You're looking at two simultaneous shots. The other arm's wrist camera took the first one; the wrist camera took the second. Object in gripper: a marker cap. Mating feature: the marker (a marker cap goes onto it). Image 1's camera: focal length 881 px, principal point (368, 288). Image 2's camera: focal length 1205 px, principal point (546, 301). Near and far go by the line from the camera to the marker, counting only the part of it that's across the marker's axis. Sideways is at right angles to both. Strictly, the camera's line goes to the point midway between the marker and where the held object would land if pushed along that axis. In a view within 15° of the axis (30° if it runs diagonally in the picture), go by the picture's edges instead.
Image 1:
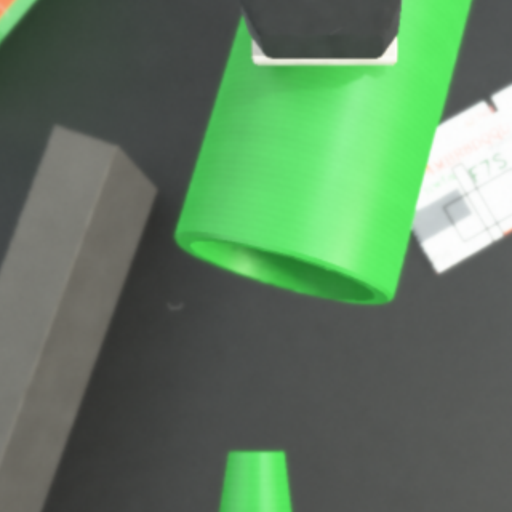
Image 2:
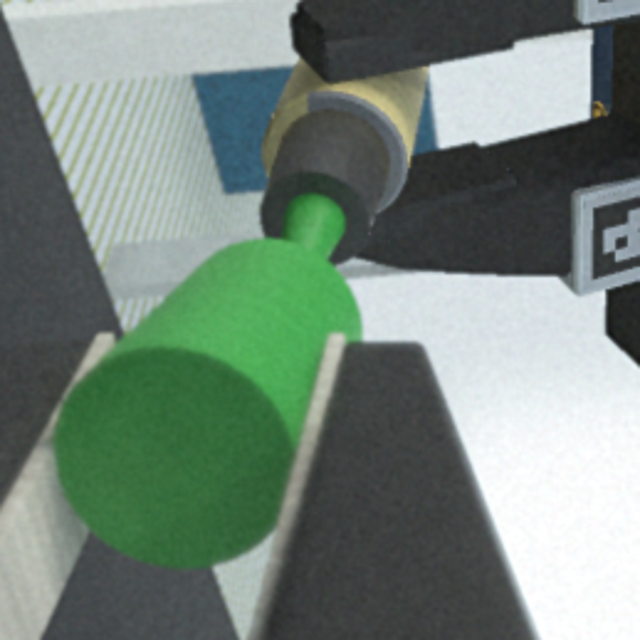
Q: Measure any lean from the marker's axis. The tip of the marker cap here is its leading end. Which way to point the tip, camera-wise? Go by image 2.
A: Toward the camera.

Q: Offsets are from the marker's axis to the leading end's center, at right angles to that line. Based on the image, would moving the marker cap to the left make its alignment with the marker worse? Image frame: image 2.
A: Yes

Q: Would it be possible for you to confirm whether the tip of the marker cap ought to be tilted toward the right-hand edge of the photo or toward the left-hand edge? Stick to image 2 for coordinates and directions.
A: It ought to be tilted toward the left-hand edge.

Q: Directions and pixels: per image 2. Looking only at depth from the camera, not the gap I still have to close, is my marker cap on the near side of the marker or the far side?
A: It's on the near side.

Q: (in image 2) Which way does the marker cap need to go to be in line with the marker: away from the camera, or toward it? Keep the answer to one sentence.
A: It needs to go away from the camera.
